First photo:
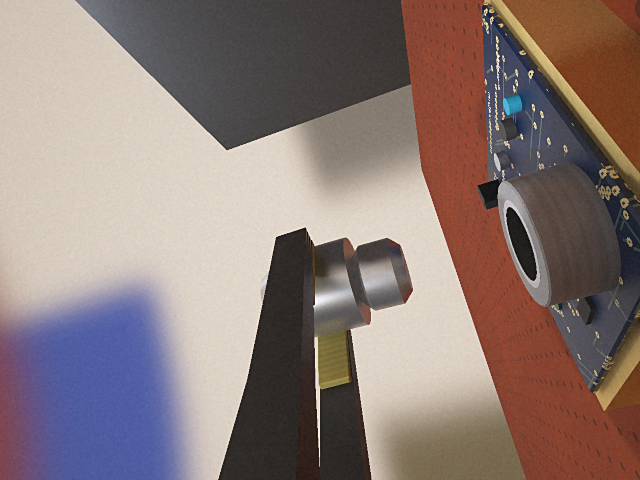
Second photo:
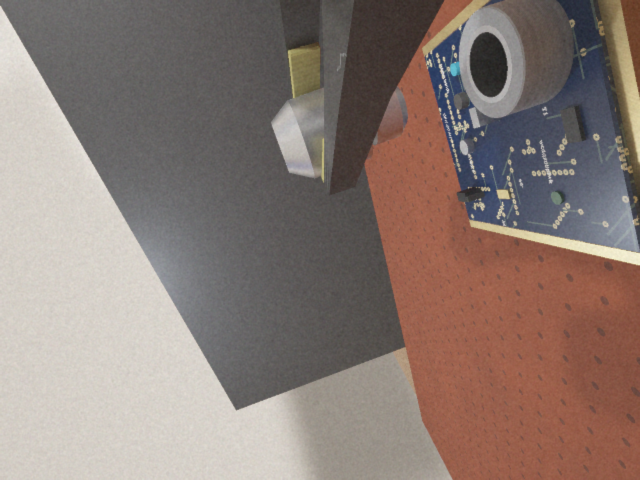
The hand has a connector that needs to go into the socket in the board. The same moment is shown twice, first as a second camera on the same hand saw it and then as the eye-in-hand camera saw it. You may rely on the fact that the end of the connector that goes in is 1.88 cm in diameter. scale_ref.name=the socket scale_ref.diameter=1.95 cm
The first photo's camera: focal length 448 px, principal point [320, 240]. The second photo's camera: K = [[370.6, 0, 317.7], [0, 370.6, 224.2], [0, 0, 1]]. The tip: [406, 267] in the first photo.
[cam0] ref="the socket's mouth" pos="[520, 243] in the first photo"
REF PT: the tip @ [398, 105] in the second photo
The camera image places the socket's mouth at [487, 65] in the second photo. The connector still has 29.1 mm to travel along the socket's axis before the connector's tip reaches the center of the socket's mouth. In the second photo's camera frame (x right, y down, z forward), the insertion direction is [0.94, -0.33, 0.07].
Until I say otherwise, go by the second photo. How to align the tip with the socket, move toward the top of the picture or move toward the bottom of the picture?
Up
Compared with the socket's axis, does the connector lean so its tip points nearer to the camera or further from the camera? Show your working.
If it were straight, the connector would be seen about 69° from end-on
It's seen about 71° from end-on
Its back end leans 71 - 69 = 2° further from the camera, so its tip points nearer to the camera
So: Nearer
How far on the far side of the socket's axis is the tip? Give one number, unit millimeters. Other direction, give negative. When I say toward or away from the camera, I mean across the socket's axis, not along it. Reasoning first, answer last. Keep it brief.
The second photo: tip at [398, 105], socket at [487, 65]
The first photo: tip at [406, 267], socket at [520, 243]
Let g be the gap along the axis, d the offset away from the second photo's camera, and s the offset downward in the second photo
s ≈ 3.0 mm
In the second photo it looks 26.5 mm out along the axis: 0.84 g + 0.54 d - 0.01 s = 26.5
In the first photo it looks -2.2 mm across the axis (down is positive): -0.91 d + 0.41 s = -2.2
Solving: g = 29.2 mm, d = 3.8 mm
So: 3.8
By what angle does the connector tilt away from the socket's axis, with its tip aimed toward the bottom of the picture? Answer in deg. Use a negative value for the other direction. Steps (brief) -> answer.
Tip at [398, 105]
30 mm back along its center line: [310, 137]
If it were straight, that would be at [310, 134]
The difference has a component of 2.6 px toward the bottom of the picture
At about 3.26 px/mm, that's 2.6 / 3.26 = 0.8 mm
Its back end leans asin(0.8 / 30) = 2° that way, so its tip points toward the top of the picture
So: -2
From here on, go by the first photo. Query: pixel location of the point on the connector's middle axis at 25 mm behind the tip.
[321, 290]
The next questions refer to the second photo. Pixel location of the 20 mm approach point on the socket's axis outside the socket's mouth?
[428, 85]
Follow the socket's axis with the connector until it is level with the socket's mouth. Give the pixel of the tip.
[482, 77]
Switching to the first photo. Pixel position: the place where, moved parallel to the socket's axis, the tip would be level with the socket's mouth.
[514, 236]
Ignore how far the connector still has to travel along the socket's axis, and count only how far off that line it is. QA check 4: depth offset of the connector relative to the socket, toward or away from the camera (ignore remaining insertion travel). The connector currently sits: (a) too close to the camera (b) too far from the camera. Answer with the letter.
b
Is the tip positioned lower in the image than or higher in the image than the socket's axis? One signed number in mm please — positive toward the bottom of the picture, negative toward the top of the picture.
-2.1
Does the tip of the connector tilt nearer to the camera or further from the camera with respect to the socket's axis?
Nearer
